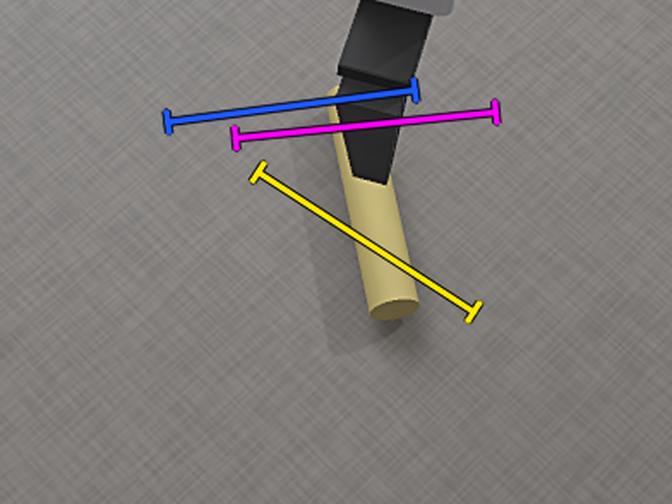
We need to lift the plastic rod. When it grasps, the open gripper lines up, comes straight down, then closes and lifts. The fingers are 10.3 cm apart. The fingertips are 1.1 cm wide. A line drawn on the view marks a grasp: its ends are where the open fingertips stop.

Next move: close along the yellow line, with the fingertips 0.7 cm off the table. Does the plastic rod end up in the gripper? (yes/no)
yes
